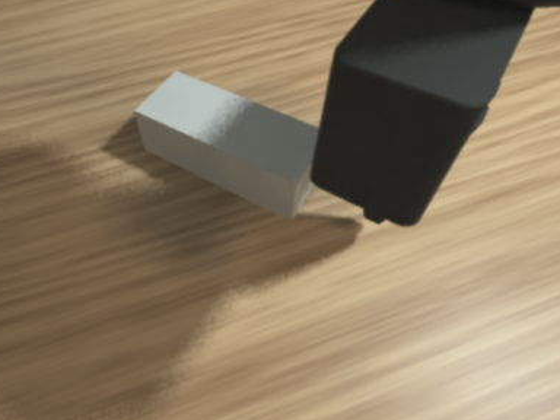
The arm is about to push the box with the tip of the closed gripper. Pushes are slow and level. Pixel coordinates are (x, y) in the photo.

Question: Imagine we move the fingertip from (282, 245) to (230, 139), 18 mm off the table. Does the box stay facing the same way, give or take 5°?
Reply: No.
